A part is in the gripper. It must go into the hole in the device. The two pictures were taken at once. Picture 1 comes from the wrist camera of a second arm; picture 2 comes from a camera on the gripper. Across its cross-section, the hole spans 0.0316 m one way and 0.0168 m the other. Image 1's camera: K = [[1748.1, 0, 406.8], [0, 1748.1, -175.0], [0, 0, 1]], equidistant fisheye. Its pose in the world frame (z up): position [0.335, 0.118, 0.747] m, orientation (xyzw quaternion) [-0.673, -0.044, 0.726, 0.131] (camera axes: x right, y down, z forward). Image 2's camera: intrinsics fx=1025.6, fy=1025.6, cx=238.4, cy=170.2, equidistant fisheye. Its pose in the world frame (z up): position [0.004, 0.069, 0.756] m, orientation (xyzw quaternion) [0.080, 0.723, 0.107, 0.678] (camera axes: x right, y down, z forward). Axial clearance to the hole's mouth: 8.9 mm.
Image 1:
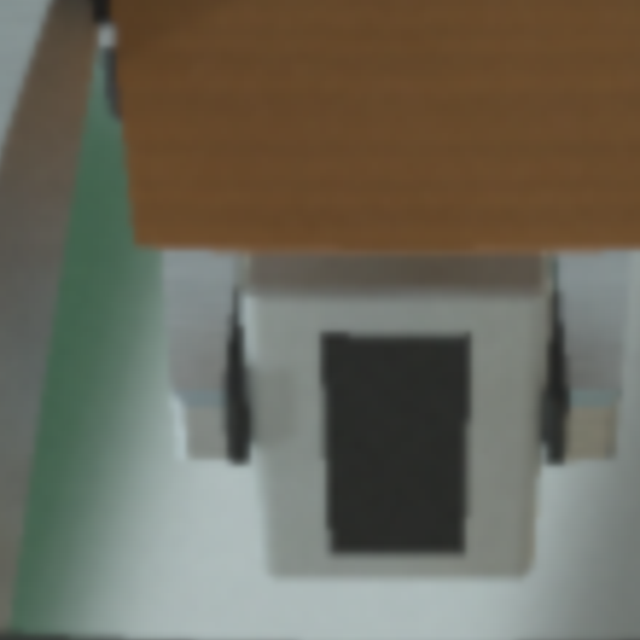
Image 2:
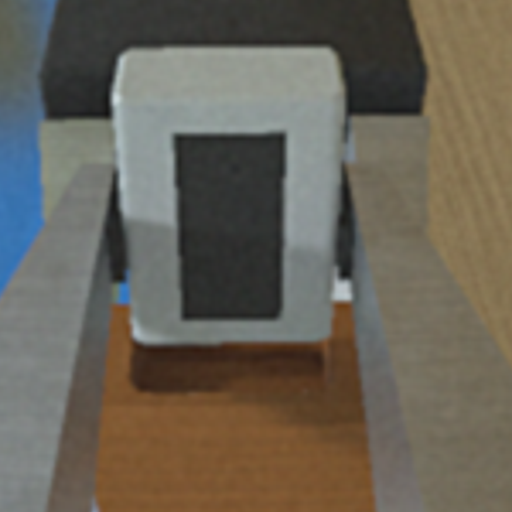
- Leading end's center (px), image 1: (396, 245)
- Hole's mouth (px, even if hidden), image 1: (395, 172)
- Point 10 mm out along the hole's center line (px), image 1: (396, 254)
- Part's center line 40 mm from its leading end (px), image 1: (397, 521)
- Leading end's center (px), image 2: (231, 311)
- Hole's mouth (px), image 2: (232, 352)
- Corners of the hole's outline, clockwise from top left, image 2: (138, 319), (325, 317), (334, 387), (131, 390)
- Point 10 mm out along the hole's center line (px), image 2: (231, 306)
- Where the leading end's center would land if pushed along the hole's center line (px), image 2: (232, 352)
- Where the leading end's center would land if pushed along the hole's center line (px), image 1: (395, 172)
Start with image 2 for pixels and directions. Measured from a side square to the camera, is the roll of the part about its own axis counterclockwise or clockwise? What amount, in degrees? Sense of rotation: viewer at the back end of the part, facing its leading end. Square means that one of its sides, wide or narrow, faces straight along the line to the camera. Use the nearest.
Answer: 0 degrees
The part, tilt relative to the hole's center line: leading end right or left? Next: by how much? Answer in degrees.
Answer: 0 degrees
